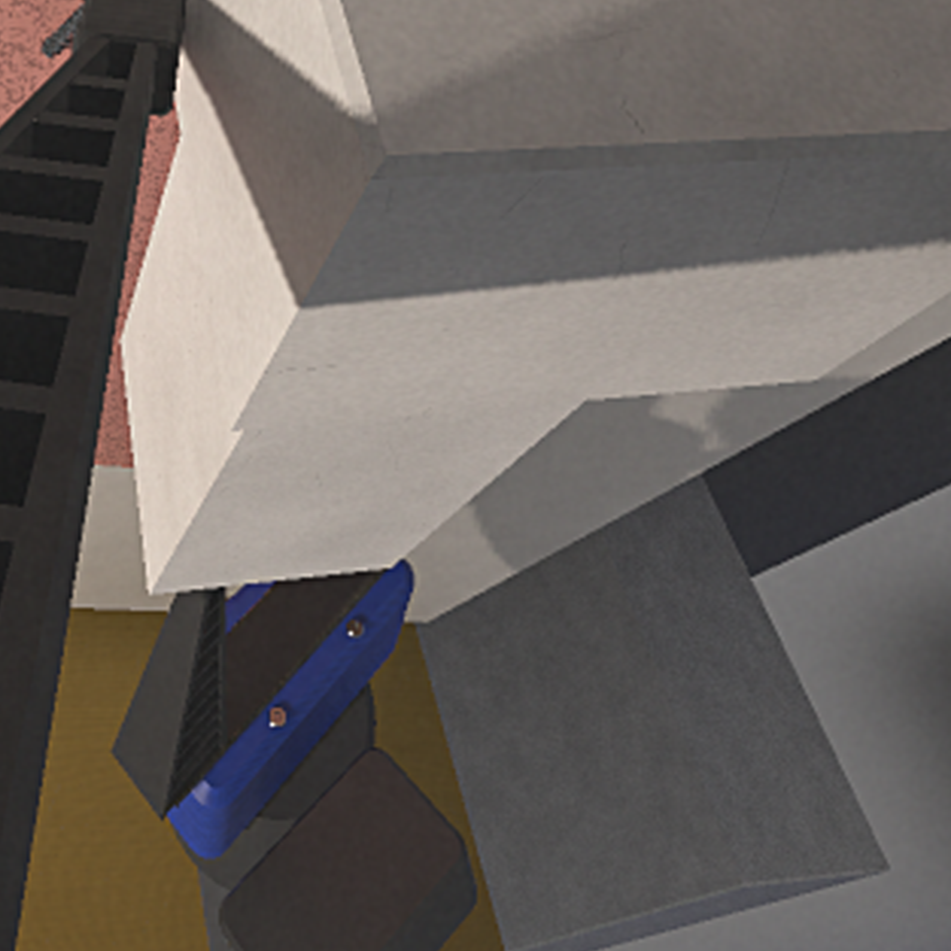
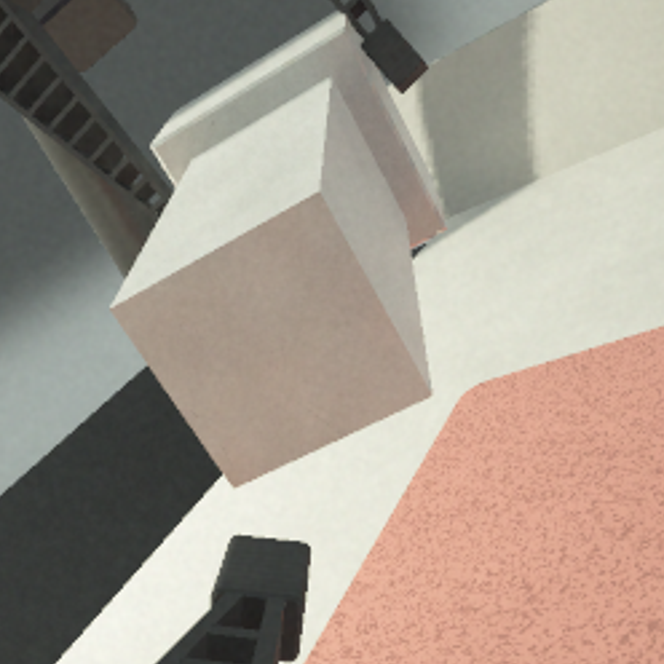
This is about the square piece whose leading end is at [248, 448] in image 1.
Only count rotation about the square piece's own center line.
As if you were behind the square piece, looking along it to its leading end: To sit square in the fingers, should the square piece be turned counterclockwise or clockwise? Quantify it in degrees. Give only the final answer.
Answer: 14° clockwise
